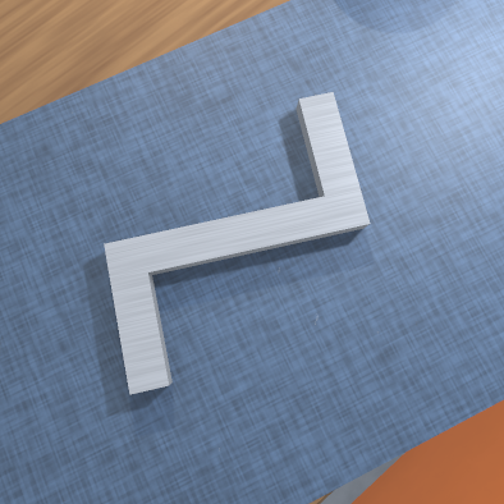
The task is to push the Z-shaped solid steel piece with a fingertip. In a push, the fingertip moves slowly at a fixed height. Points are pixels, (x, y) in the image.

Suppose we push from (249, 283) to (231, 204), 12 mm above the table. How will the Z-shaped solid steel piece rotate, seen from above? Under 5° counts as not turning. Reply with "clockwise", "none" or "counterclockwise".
none
